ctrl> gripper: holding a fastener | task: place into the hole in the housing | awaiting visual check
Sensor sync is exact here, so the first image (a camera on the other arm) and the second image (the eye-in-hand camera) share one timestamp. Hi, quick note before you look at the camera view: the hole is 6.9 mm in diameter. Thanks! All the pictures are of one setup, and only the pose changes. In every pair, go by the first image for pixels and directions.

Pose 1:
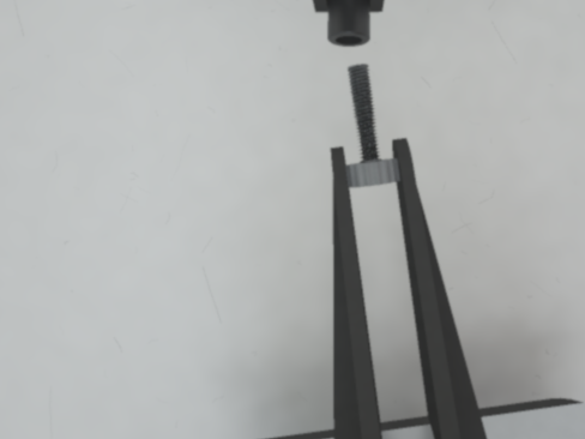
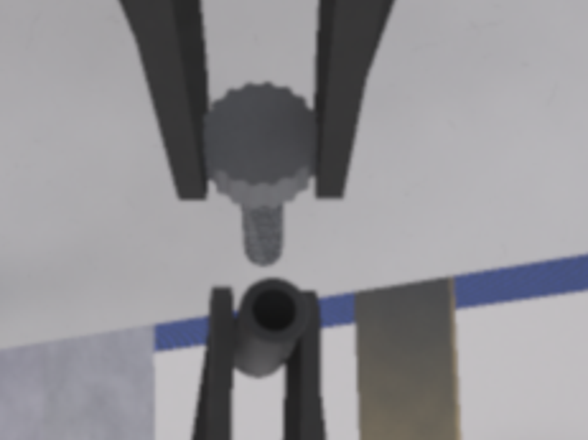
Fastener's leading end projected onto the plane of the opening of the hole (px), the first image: (357, 50)

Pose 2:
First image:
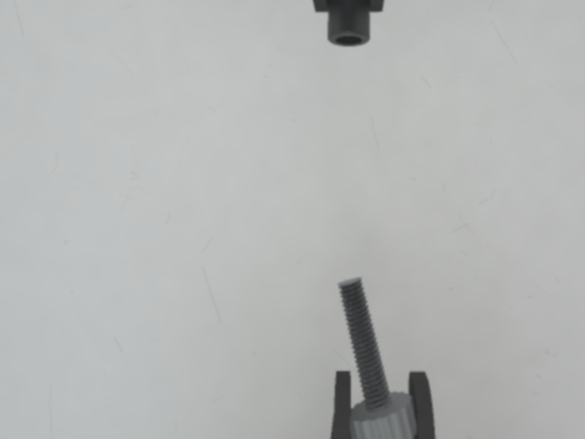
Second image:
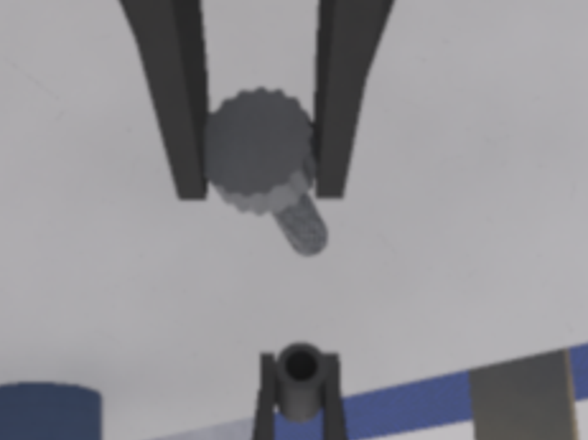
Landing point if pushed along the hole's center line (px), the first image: (349, 40)
